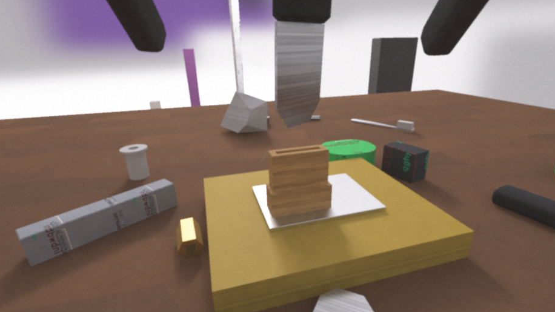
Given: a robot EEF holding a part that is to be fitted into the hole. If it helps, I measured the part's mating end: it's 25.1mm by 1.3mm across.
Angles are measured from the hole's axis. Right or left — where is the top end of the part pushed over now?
It is pushed over to the right.
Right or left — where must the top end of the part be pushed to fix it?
It must be pushed to the left.
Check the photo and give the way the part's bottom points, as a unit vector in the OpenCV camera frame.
[-0.02, 0.92, 0.40]
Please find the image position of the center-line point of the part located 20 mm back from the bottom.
(299, 72)
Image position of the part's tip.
(297, 124)
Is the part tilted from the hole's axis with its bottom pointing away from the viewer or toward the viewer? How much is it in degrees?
2° away
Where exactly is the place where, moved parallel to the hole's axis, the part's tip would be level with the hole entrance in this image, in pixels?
(298, 190)
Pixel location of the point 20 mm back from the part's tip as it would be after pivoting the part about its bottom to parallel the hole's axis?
(297, 72)
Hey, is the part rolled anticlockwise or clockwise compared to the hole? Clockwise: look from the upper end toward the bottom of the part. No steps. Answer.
Anticlockwise
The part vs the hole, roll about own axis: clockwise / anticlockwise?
Anticlockwise
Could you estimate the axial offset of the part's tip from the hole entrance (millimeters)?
29.3
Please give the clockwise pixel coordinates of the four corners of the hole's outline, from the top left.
(275, 151), (318, 146), (321, 148), (276, 154)
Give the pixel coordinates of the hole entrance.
(298, 150)
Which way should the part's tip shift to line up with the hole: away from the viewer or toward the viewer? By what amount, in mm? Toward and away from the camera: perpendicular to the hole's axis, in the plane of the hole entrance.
52.9 mm away
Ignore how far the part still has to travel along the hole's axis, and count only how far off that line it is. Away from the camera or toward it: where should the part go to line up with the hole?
Away from it
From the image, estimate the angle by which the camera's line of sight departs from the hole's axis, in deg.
71
